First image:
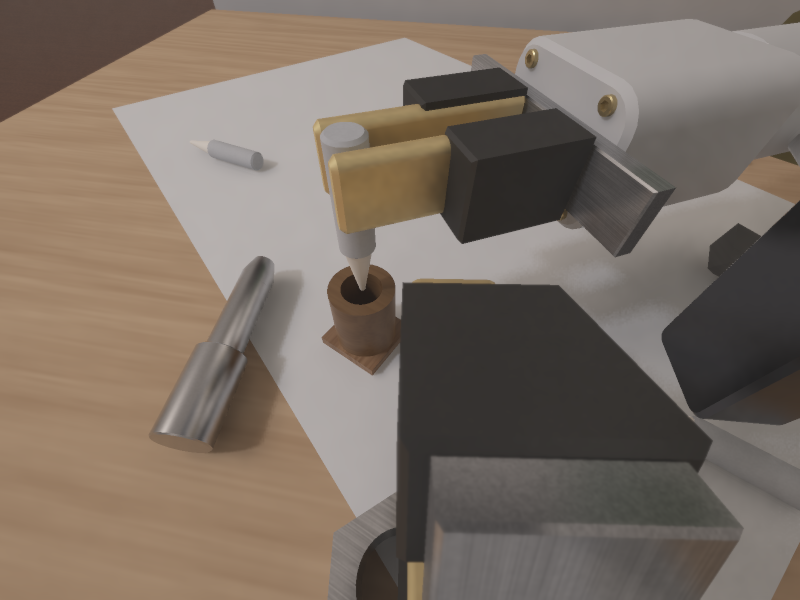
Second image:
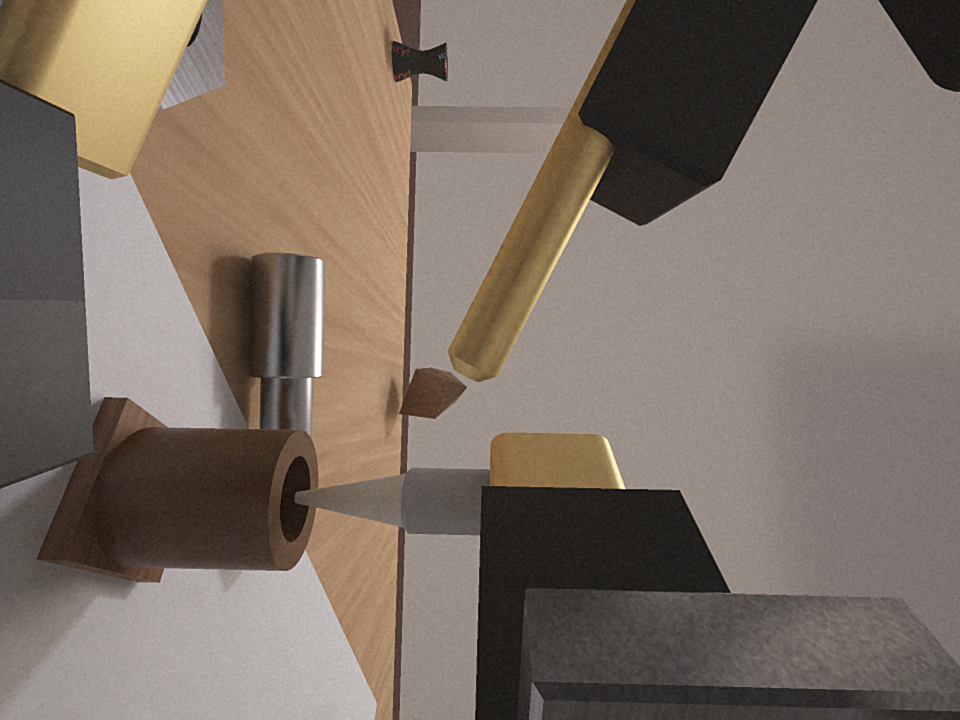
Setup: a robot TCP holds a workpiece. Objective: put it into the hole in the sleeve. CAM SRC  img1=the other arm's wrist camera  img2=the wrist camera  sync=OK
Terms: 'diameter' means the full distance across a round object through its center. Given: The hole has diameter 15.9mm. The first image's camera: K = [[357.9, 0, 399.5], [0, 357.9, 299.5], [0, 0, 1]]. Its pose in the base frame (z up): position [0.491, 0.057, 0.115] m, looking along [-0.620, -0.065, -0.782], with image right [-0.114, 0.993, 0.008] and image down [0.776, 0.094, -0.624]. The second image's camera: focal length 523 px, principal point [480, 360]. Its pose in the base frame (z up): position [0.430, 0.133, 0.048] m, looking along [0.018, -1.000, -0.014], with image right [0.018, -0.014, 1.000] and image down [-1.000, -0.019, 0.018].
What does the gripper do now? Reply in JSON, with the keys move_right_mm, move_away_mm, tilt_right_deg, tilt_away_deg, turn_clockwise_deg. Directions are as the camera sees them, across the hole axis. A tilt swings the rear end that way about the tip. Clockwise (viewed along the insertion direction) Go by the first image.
{"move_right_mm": -0.4, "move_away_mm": 0.4, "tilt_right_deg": 0, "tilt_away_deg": 0, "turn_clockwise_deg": 0}
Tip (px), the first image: [362, 288]
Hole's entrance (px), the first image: [361, 288]
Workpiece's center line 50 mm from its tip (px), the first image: [348, 167]
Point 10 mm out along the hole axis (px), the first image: [359, 270]
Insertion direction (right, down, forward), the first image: [-0.01, 0.62, 0.78]
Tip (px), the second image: [296, 497]
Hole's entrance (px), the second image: [296, 498]
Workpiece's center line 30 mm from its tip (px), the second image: [454, 501]
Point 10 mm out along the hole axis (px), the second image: [348, 499]
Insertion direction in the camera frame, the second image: [-1.00, -0.02, 0.01]
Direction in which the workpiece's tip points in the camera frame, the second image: [-1.00, -0.02, 0.01]
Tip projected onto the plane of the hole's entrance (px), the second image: [295, 497]
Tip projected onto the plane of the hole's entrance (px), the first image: [362, 288]
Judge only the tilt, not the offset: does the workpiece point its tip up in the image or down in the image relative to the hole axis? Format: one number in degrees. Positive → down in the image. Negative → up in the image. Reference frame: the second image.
0
